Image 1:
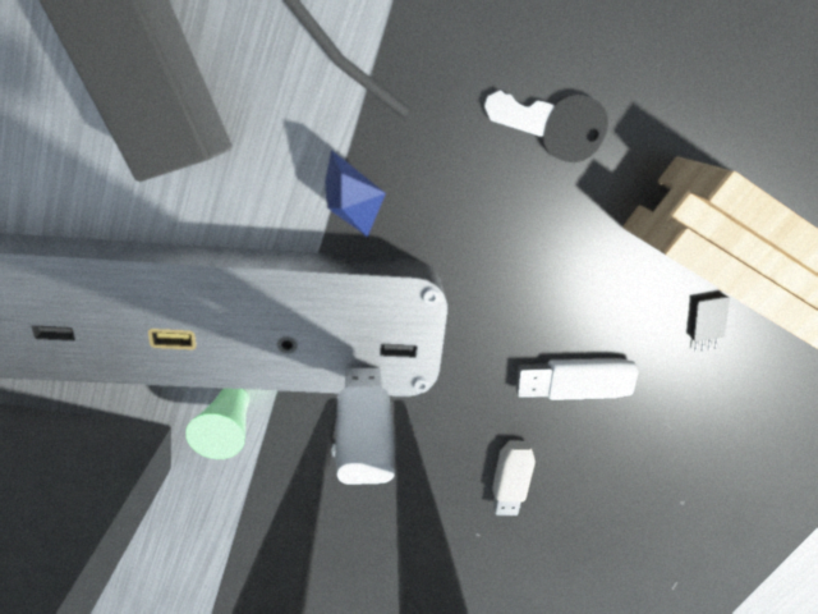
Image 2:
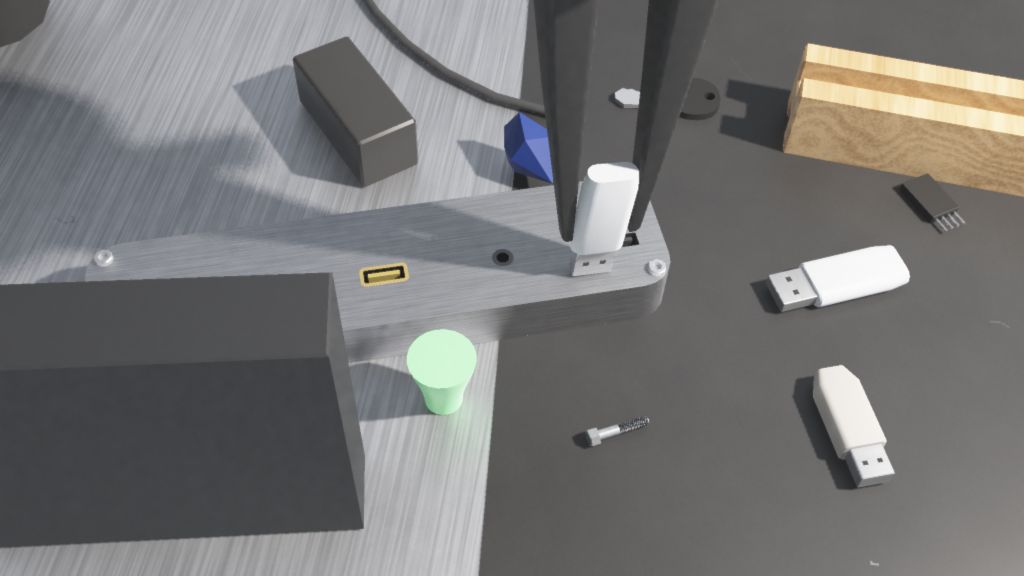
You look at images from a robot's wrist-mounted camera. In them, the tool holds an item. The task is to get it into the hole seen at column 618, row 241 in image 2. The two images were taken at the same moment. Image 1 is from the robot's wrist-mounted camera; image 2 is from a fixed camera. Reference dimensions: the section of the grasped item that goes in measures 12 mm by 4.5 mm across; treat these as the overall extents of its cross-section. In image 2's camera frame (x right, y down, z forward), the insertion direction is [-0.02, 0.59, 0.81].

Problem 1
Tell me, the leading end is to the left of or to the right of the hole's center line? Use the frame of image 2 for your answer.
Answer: Left
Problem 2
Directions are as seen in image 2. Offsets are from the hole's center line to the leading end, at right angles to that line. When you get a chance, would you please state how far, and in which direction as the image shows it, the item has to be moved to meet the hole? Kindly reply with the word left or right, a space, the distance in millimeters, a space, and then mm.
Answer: right 7 mm
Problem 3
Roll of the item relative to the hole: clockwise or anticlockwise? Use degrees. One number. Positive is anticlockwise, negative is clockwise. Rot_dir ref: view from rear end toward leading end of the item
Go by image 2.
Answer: 1
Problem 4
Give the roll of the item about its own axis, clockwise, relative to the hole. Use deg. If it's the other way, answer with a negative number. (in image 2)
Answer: -1
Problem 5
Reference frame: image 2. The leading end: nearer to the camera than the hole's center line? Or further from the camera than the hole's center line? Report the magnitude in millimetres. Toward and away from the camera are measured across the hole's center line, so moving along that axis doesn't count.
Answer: 13 mm nearer
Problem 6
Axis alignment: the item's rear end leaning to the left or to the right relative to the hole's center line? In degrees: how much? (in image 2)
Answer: 4° right
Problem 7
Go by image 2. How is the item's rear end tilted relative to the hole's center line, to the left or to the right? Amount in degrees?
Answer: 4° right
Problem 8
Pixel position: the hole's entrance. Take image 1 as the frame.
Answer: [398, 350]
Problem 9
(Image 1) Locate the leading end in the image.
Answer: [362, 373]
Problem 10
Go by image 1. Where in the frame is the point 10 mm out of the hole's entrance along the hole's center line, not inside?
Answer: [399, 367]
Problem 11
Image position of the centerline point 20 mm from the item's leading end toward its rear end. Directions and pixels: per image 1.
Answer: [364, 412]
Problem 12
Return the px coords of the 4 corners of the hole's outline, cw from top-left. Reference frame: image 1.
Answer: [380, 343], [418, 345], [416, 358], [379, 356]
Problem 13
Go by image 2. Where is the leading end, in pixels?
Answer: [589, 268]
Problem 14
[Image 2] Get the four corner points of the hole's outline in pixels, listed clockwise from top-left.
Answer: [596, 237], [635, 232], [639, 244], [600, 250]
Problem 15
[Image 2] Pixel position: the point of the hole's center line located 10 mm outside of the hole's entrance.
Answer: [621, 220]
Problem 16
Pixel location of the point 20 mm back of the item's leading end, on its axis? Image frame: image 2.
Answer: [599, 227]
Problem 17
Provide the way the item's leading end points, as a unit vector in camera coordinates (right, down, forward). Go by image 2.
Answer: [-0.09, 0.59, 0.80]
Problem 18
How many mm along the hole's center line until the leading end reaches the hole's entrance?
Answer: 1 mm
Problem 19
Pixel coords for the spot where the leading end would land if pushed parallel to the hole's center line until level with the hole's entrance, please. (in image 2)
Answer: [589, 269]
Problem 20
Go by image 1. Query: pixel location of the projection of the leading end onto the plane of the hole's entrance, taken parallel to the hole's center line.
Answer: [362, 372]
